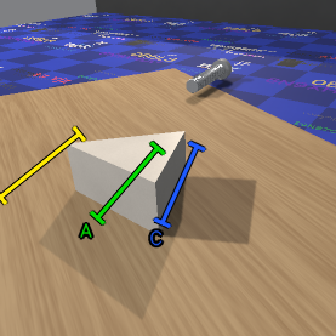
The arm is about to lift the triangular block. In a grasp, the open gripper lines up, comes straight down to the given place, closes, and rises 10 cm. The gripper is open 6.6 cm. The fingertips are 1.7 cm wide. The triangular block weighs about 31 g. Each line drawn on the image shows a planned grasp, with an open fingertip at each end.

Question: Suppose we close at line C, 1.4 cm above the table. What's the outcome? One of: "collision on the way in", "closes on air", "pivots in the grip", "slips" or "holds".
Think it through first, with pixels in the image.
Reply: Open fingertips: [162, 222] and [196, 146]
Way in: clear.
The fingers overlap it by 1.2 cm from their tips.
Width at the pads: 4.8 cm
Once gripped, the pads press on it head-on.
Weight: about 31 g
Center of mass: [137, 175], 1.7 cm horizontally from the middle of where it's gripped
The pads can hold that.
Answer: holds
